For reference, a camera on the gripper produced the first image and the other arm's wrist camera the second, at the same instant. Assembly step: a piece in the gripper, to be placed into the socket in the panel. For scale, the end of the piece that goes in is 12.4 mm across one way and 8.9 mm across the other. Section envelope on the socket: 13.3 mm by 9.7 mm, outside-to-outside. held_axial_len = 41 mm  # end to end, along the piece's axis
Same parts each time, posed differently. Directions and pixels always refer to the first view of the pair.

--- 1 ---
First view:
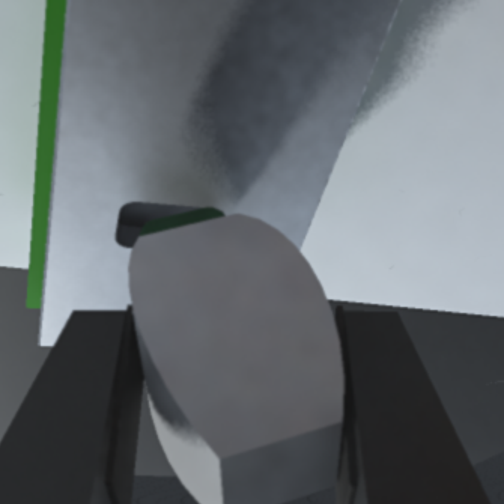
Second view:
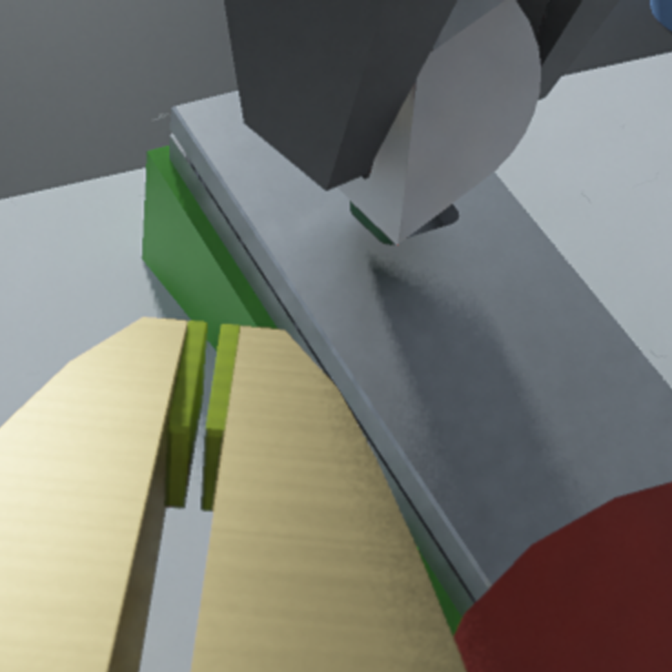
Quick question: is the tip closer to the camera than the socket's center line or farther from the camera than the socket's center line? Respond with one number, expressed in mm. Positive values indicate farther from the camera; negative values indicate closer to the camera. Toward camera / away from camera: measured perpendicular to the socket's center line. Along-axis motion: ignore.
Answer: -0.8
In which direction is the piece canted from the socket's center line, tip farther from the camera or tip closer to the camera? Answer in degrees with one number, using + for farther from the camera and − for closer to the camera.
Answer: 5

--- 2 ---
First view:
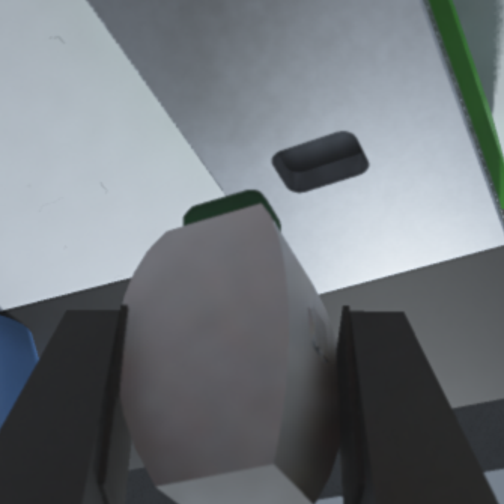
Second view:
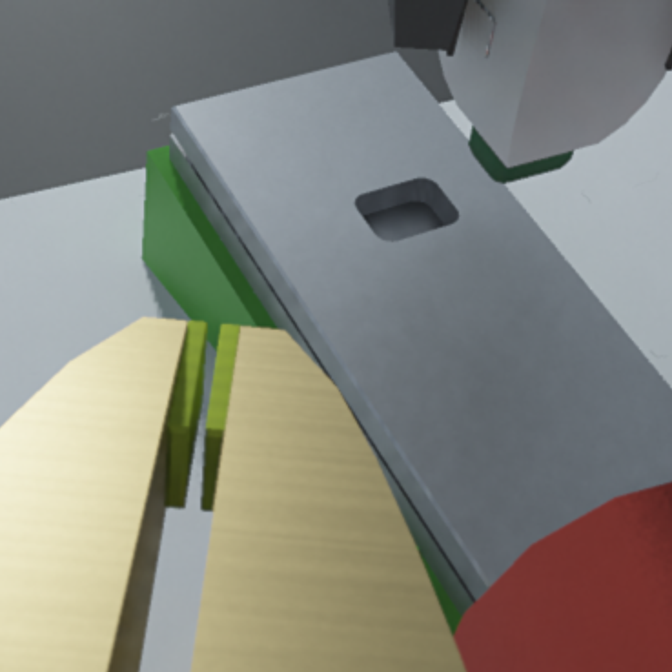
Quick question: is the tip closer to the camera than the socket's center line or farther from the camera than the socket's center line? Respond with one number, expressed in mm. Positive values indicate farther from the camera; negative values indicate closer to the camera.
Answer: -0.7
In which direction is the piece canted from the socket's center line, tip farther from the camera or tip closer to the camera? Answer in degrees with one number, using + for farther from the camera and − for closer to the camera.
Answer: -2

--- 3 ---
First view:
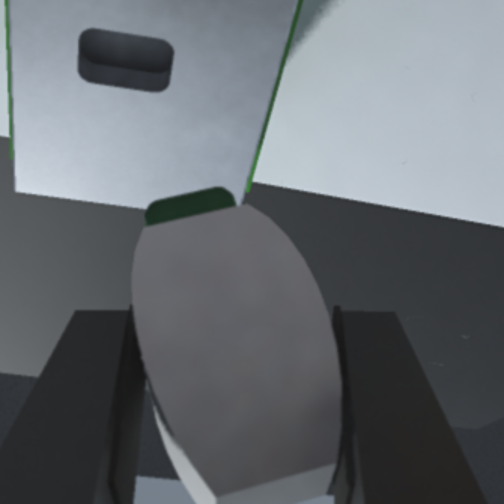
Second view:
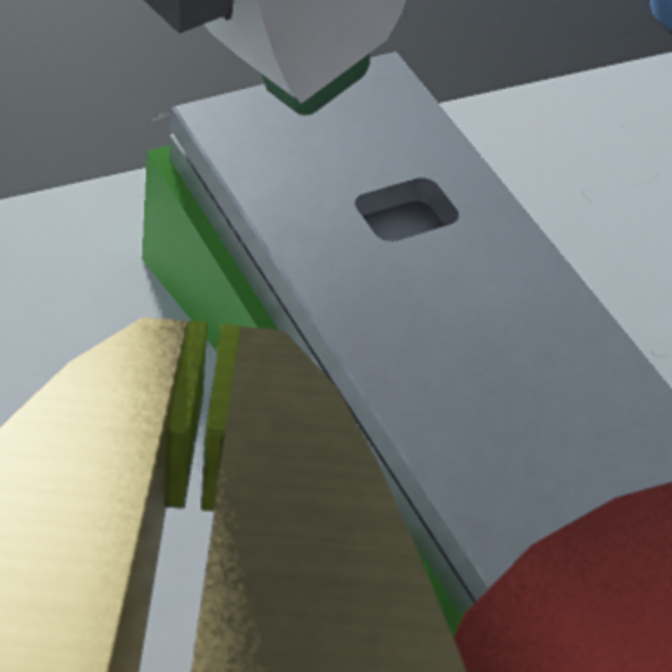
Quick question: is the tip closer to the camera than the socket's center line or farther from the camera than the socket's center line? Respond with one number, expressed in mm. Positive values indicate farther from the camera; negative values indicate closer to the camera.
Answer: 9.9
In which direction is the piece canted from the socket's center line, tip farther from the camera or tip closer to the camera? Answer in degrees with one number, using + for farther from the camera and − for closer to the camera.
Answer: -6

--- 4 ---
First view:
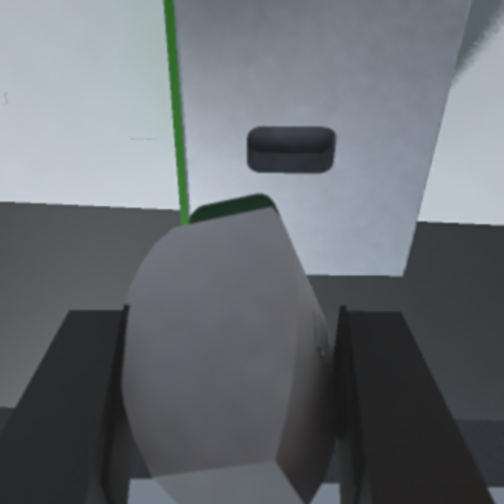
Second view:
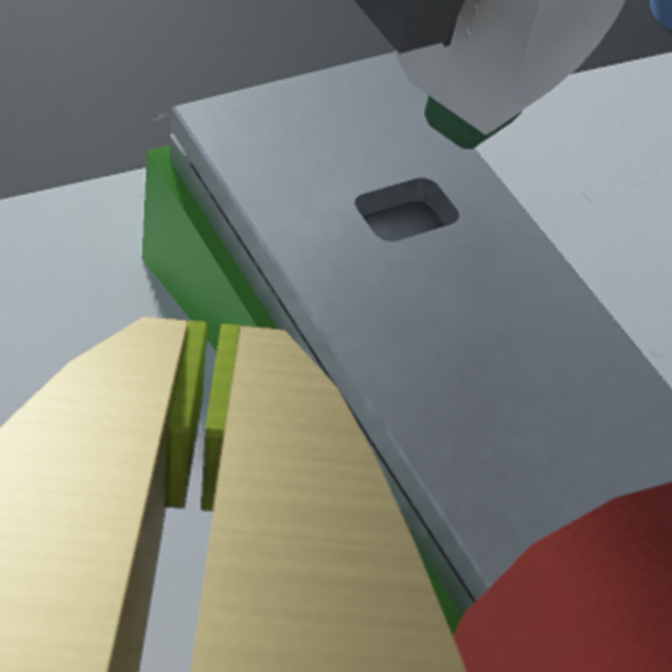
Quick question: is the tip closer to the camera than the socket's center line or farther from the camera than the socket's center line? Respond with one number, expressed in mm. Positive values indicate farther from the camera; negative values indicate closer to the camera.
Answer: 0.7
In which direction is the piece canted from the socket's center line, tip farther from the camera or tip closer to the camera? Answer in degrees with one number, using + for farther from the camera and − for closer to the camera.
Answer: 0

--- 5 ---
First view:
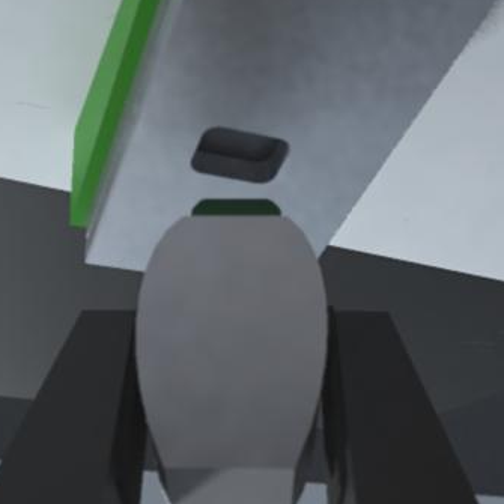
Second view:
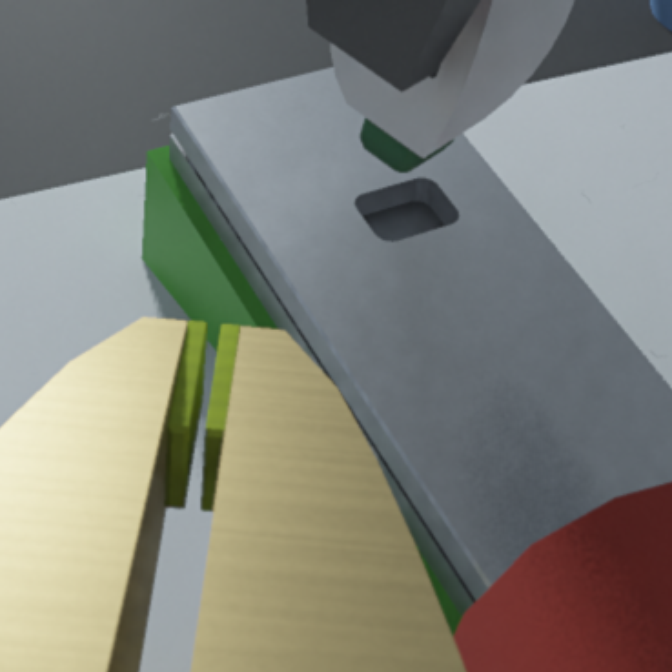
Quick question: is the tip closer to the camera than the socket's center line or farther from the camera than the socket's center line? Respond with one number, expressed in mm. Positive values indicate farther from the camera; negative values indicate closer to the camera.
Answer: 3.4
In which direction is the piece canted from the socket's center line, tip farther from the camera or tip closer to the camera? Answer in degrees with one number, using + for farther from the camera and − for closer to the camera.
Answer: 2
